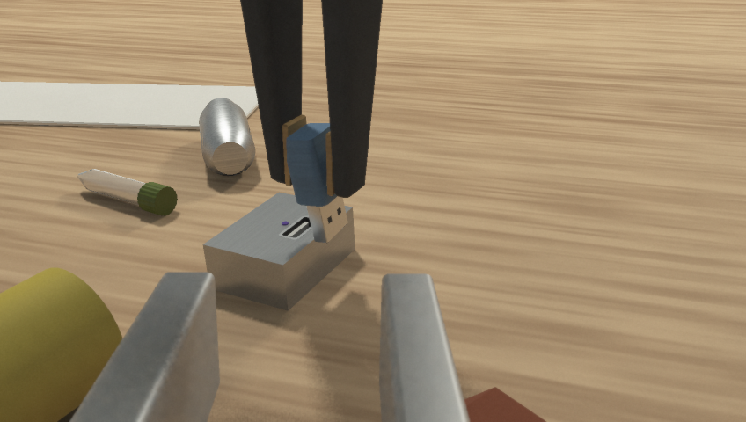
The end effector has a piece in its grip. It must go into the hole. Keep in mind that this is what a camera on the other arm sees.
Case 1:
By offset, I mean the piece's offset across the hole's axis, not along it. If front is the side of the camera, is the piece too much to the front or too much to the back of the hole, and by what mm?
Too much to the front, 8.0 mm.
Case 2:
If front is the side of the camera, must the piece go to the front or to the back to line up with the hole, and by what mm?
To the back, 8.0 mm.
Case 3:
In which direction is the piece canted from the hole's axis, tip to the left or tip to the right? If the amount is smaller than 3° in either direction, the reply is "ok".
Right
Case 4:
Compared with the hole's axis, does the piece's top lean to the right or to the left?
Left
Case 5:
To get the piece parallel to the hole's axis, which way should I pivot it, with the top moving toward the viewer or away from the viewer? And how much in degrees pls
1° toward
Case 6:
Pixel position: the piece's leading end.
[331, 232]
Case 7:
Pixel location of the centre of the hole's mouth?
[300, 227]
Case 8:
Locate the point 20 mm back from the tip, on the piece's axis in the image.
[317, 168]
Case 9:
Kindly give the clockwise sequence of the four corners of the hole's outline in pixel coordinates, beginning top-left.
[281, 235], [304, 216], [318, 220], [295, 238]
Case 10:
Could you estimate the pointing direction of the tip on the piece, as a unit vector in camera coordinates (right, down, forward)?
[0.16, 0.88, 0.45]
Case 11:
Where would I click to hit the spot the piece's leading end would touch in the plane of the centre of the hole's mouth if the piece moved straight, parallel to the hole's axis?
[332, 237]
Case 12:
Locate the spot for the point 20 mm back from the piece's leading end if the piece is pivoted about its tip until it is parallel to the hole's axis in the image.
[327, 168]
